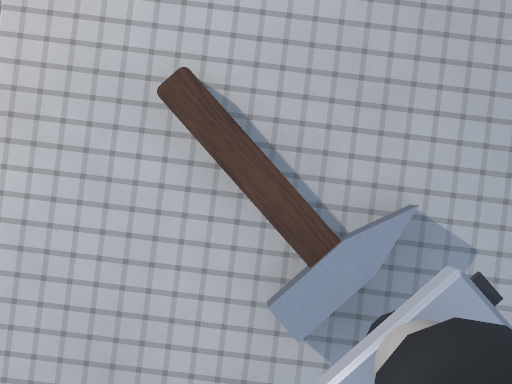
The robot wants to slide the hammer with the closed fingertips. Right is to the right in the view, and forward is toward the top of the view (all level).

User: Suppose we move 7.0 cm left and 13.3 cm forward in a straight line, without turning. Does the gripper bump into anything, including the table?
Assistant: Yes.
